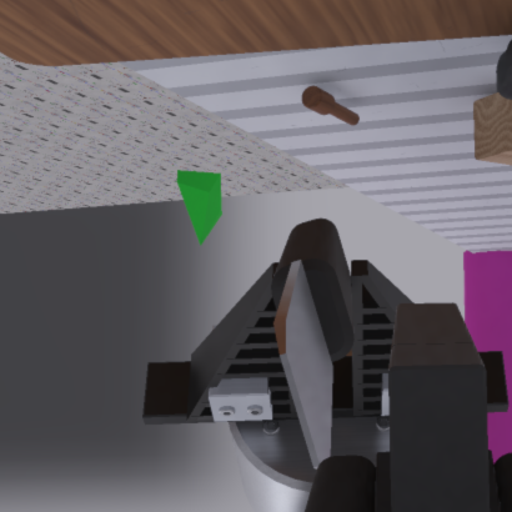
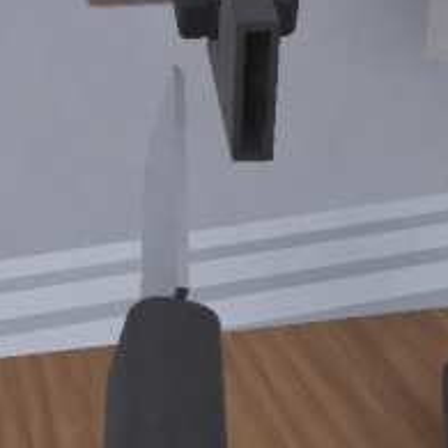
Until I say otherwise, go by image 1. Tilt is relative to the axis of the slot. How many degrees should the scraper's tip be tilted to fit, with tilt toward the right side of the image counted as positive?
-4°
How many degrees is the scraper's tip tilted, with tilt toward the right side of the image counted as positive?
4°
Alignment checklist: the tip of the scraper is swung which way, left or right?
right
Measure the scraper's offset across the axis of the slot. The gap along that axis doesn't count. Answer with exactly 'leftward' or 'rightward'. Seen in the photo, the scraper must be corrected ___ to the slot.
rightward
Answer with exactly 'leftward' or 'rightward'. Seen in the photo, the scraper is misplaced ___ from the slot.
leftward
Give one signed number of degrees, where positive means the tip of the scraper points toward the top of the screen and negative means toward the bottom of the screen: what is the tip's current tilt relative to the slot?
-5
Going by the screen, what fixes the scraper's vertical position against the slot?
Bring it higher
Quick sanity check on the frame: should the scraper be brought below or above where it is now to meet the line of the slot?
Above
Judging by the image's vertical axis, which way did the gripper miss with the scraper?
Down
